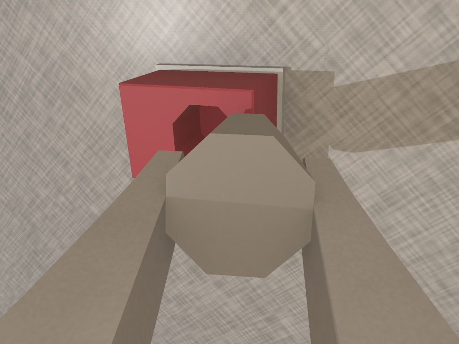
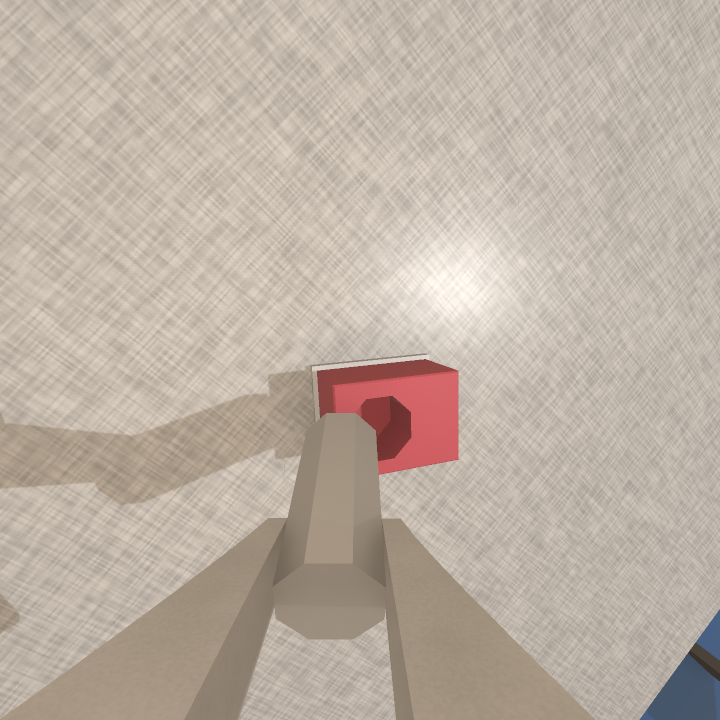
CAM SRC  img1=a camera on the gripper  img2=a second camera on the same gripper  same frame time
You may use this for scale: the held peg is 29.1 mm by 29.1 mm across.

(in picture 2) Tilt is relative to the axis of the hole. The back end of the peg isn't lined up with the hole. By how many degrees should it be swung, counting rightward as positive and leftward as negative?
+17°
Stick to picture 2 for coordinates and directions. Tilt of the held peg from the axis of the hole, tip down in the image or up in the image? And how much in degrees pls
up, 13°
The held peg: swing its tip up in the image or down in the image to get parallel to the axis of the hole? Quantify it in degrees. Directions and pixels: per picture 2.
down, 13°
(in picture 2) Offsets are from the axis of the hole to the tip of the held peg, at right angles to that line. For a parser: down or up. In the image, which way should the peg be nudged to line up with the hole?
up
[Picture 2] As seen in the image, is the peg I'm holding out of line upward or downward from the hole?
downward
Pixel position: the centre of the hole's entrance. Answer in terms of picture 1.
(205, 141)
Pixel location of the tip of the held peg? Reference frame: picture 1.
(246, 151)
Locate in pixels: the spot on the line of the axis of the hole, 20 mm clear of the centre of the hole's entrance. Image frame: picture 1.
(183, 158)
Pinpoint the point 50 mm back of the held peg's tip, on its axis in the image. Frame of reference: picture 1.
(242, 181)
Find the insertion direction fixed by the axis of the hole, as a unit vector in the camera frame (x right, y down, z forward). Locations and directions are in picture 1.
[0.38, -0.39, 0.84]
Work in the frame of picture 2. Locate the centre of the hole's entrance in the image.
(380, 429)
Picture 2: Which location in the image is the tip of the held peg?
(341, 442)
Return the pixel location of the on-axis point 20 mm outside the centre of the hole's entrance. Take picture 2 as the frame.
(397, 445)
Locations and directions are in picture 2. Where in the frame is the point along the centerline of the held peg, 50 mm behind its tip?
(334, 535)
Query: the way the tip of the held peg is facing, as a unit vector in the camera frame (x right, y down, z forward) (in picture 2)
[0.00, -0.39, 0.92]
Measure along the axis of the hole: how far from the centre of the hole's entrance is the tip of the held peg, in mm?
7 mm
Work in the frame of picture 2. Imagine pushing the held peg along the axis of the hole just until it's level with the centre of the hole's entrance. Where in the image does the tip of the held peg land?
(337, 436)
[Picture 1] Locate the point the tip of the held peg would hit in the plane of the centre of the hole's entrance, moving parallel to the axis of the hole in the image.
(252, 145)
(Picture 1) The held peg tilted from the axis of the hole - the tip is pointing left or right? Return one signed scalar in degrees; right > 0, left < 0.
-17
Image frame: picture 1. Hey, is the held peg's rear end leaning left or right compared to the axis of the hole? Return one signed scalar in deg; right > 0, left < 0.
17
